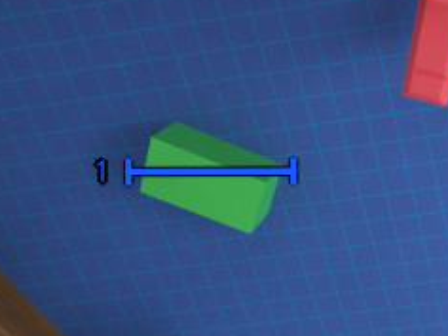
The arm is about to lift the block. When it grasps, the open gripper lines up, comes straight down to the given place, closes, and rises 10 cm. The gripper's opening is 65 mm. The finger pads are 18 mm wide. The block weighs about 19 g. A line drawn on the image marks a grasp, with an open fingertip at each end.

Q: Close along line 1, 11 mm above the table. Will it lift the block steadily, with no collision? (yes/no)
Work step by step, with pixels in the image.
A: Open fingertips: (128, 171) and (293, 171)
Way in: clear.
The fingers overlap it by 9 mm from their tips.
Width at the pads: 49 mm
Once gripped, the pads press on it head-on.
Weight: about 19 g
Center of mass: (213, 177), 3 mm horizontally from the middle of where it's gripped
The pads can hold that.
Answer: yes
